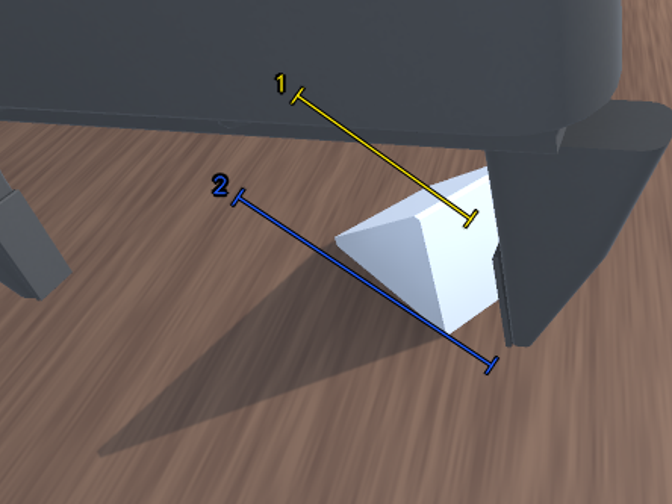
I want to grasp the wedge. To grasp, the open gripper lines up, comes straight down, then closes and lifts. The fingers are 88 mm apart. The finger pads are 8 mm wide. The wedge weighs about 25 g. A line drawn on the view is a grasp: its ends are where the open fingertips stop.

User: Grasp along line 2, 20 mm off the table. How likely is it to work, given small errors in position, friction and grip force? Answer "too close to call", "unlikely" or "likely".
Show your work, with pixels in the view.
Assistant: Open fingertips: (238, 197) and (491, 365)
Way in: clear.
Between the pads: nothing. They close 6 mm to the side of it.
Answer: unlikely
